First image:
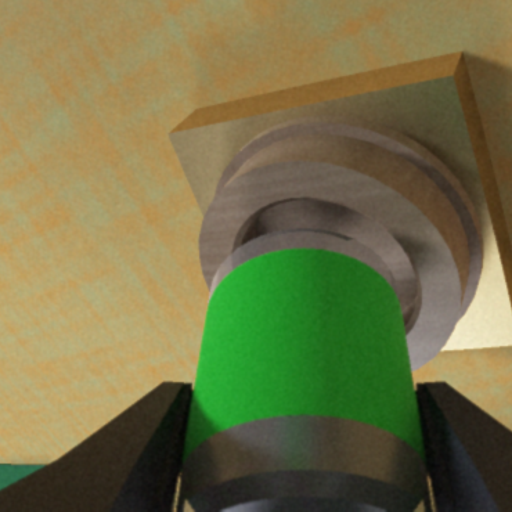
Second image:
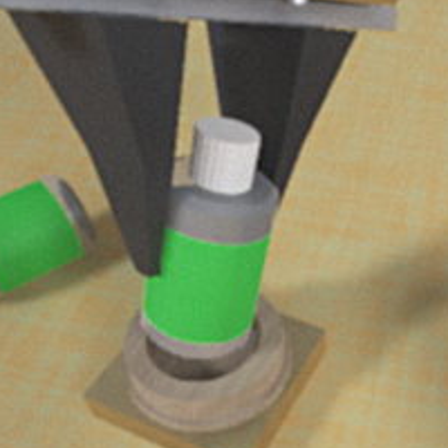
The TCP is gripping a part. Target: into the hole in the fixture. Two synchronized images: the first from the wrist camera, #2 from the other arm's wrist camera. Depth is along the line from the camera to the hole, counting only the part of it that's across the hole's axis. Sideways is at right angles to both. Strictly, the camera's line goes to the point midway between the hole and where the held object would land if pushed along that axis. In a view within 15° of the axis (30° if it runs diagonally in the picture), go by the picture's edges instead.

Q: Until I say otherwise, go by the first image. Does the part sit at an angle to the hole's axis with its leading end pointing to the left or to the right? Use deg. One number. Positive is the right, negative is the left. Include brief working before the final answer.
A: Leading end at (304, 297)
30 mm back along its center line: (304, 447)
If it were straight, that would be at (226, 435)
The difference has a component of 73.0 px to the right
At about 7.81 px/mm, that's 73.0 / 7.81 = 9.3 mm
Its back end leans asin(9.3 / 30) = 18° that way, so its leading end points to the left
Final answer: -18
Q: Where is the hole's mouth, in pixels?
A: (323, 283)
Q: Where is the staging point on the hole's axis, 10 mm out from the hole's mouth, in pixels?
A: (303, 322)
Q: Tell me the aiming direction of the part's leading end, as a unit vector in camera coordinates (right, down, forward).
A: [0.00, -0.46, 0.89]
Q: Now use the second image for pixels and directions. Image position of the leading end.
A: (196, 328)
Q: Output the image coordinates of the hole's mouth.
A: (203, 335)
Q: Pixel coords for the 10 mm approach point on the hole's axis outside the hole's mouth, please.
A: (198, 312)
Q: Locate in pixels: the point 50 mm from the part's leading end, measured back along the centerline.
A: (222, 163)
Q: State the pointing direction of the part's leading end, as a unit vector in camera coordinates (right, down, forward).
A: [-0.26, 0.77, 0.58]
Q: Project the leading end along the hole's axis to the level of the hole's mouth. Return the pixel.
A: (198, 338)
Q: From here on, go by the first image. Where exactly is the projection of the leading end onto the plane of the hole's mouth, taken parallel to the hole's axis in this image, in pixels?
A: (313, 280)
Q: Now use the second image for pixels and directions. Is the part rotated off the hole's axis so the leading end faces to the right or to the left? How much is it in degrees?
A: left, 17°
